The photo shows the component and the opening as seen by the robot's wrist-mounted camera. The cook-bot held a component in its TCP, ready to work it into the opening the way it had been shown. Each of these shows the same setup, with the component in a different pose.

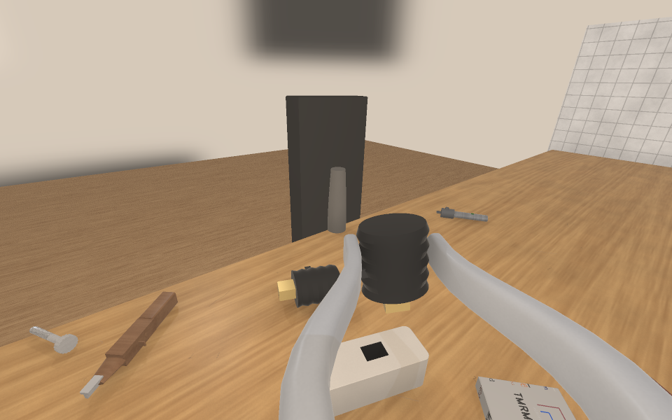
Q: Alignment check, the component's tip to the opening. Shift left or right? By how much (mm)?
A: left, 9 mm
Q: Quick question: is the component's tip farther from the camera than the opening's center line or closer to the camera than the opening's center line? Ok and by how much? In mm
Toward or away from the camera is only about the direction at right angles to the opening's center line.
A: farther, 3 mm
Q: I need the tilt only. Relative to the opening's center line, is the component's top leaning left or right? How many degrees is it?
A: left, 8°
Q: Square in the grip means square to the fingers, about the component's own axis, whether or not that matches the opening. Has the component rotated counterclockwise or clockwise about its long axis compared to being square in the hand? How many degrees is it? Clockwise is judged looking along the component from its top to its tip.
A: counterclockwise, 1°
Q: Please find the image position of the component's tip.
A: (395, 306)
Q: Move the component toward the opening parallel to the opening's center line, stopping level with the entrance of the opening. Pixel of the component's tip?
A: (389, 350)

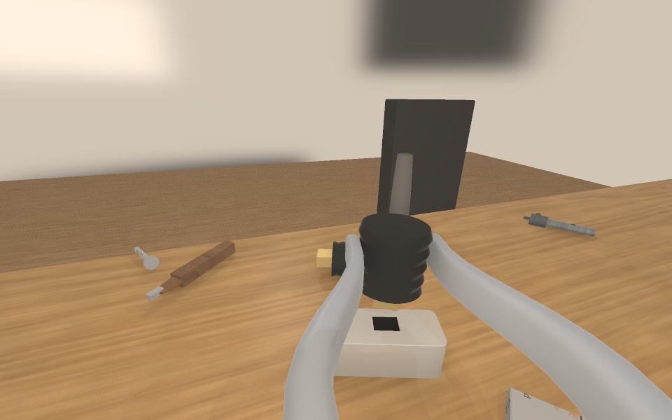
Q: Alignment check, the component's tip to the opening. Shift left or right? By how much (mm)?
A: right, 1 mm
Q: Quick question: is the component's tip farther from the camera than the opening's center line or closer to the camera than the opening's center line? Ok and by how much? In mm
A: farther, 6 mm
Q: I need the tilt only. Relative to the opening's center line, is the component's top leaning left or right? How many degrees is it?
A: right, 2°
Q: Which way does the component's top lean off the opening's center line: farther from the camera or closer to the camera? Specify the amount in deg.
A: closer, 4°
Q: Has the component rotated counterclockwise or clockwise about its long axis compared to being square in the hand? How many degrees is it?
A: clockwise, 15°
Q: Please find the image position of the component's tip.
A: (385, 303)
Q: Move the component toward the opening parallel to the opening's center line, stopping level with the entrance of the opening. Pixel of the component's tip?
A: (384, 316)

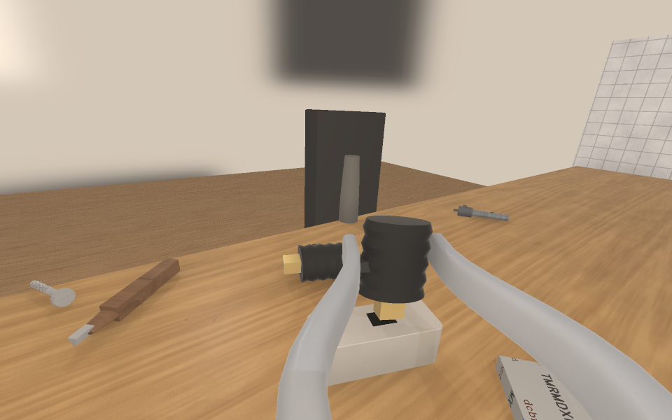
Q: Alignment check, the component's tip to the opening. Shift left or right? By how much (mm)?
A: left, 3 mm
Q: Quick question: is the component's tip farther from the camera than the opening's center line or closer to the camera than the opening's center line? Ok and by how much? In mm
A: closer, 4 mm
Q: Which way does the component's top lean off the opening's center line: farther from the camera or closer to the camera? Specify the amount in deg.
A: farther, 11°
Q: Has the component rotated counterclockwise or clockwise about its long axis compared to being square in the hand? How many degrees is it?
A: counterclockwise, 9°
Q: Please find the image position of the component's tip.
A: (388, 315)
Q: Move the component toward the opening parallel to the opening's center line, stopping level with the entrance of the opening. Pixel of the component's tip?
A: (387, 323)

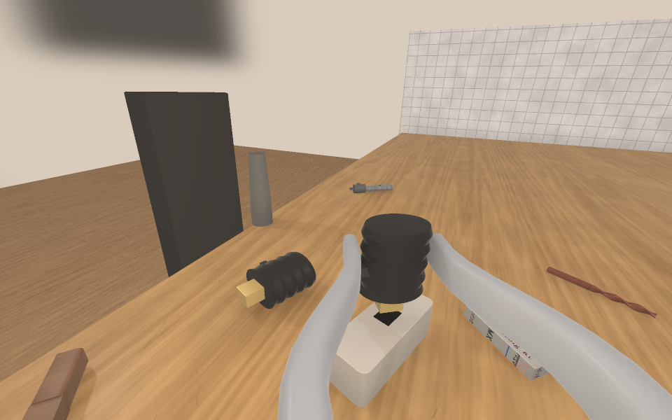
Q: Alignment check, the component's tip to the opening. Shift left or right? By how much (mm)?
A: 0 mm
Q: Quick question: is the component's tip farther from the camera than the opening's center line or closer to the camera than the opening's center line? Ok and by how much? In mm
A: closer, 2 mm
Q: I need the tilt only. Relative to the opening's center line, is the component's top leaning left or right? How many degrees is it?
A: 0°
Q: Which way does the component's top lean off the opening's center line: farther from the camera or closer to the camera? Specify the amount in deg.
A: 0°
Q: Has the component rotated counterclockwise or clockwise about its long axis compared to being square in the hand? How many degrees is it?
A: counterclockwise, 8°
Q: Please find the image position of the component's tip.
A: (388, 306)
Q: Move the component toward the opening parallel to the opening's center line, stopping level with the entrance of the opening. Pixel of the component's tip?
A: (386, 316)

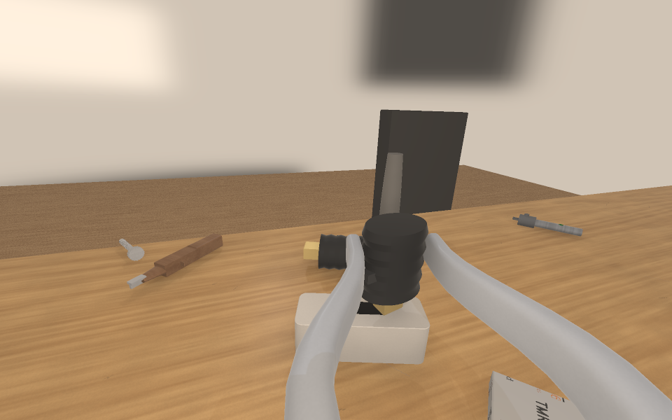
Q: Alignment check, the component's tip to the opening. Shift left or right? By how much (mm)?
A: left, 10 mm
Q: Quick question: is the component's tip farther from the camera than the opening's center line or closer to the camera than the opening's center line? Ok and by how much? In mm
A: farther, 3 mm
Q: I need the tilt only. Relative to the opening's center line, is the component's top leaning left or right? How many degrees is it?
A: 0°
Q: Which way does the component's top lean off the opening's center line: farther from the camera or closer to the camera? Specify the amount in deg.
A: closer, 2°
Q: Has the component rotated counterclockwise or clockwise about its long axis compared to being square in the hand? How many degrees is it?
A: counterclockwise, 27°
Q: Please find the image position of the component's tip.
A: (387, 306)
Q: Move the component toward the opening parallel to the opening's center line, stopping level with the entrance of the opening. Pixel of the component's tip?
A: (387, 307)

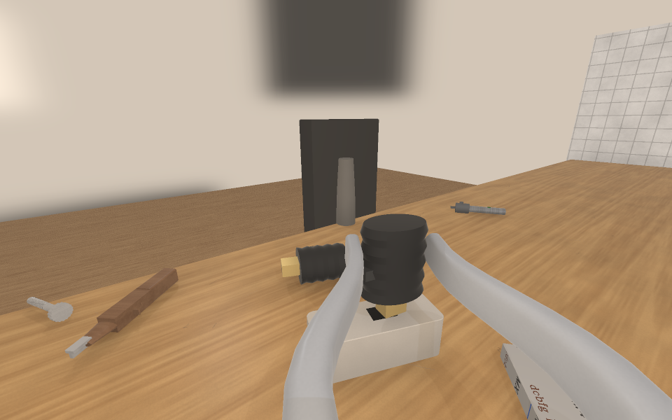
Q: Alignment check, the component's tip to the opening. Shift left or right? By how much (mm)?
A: left, 5 mm
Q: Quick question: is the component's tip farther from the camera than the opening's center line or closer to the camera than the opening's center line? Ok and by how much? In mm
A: farther, 2 mm
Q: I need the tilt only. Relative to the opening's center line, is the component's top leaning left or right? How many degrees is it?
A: left, 1°
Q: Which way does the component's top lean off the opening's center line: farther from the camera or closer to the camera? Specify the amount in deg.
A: farther, 1°
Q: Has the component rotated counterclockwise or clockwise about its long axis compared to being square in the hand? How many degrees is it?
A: counterclockwise, 22°
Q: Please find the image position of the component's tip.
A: (390, 310)
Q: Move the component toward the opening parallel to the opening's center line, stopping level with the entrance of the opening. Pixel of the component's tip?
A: (390, 310)
